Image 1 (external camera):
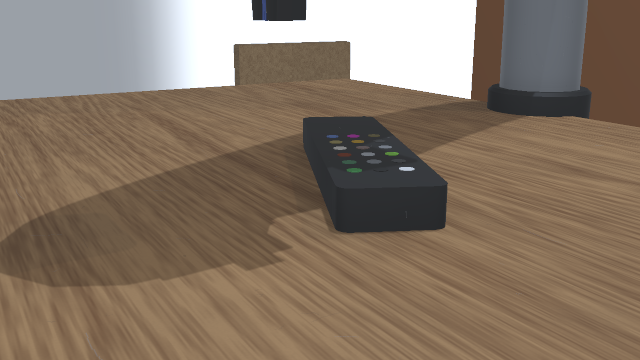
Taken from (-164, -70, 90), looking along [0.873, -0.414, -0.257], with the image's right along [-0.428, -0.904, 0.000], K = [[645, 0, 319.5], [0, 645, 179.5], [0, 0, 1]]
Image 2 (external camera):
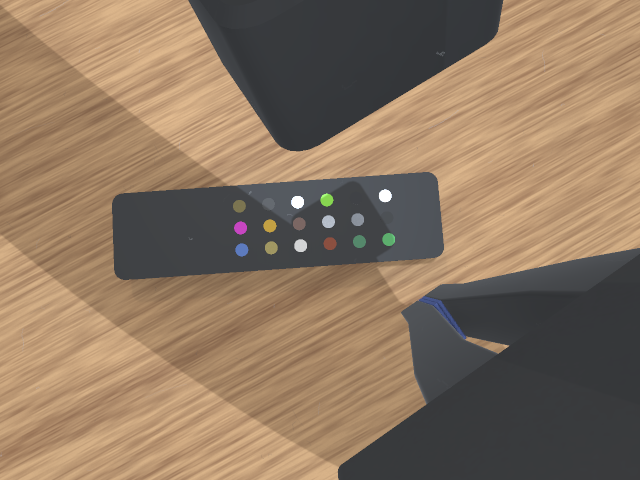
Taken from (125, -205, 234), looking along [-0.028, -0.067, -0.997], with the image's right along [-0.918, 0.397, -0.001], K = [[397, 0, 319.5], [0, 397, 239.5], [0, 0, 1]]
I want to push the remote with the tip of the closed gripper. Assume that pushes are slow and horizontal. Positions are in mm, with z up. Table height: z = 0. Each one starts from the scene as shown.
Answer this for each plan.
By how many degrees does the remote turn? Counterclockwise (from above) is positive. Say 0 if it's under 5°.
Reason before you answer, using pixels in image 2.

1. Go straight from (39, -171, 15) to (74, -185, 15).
Center of mass: (279, 227)
Path: (487, 262) to (420, 264)
Looking along the push, its line passes 23 mm left of the center of mass.
The fingertip meets that side 60° from head-on, so it slides along it, and the force ends up near the center of mass.
Answer: 0

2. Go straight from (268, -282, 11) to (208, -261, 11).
Center of mass: (279, 227)
Path: (32, 243) to (146, 235)
Looking along the push, its line passes 1 mm left of the center of mass.
That leaves almost no lever to turn it.
Answer: 0

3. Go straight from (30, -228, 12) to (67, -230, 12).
Center of mass: (279, 227)
Path: (457, 164) to (397, 186)
Looking along the push, its line passes 2 mm left of the center of mass.
That leaves almost no lever to turn it.
Answer: 0

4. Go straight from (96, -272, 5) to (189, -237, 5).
Center of mass: (279, 227)
Path: (319, 143) to (196, 260)
Looking along the push, its line passes 20 mm right of the center of mass.
Pushing on the right turns it counterclockwise.
Answer: 23

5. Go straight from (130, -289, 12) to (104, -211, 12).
Center of mass: (279, 227)
Path: (253, 136) to (350, 244)
Looking along the push, its line passes 24 mm left of the center of mass.
Pushing on the left turns it clockwise.
Answer: -25
